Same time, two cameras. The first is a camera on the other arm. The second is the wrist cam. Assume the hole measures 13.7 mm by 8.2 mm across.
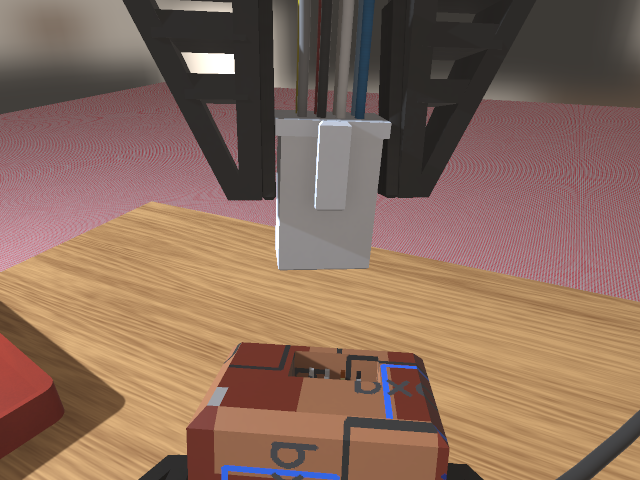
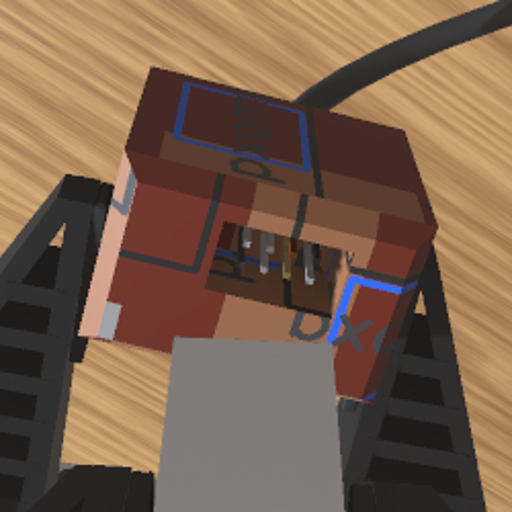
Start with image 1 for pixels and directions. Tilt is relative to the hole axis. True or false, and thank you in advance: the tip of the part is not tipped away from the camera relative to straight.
False

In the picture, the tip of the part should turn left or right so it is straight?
right

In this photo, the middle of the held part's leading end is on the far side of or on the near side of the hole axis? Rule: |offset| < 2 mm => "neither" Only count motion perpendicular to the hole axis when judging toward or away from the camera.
neither

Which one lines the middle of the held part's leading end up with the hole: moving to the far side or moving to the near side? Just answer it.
near side

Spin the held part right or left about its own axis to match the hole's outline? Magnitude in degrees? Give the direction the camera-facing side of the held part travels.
13° left

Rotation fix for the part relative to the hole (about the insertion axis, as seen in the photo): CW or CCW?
CW

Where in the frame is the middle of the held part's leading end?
(320, 258)

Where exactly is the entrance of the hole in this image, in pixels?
(335, 365)

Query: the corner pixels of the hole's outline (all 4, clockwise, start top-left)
(294, 350), (378, 356), (380, 382), (287, 376)

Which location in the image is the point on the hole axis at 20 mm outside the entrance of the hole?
(340, 240)

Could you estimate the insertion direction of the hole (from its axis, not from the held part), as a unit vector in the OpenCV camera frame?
[-0.03, 0.97, 0.22]

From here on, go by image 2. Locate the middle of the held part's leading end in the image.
(251, 368)

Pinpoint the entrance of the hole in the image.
(278, 271)

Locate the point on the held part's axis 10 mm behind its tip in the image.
(249, 477)

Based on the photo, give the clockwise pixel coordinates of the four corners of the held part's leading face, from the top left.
(174, 334), (332, 340), (325, 402), (175, 396)

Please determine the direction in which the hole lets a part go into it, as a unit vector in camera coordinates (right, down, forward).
[0.02, -0.31, 0.95]

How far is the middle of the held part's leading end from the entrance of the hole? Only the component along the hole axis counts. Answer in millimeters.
16.9 mm

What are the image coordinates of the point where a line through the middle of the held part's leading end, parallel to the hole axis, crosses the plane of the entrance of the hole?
(253, 258)

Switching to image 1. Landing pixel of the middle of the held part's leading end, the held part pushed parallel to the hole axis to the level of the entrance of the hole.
(316, 362)
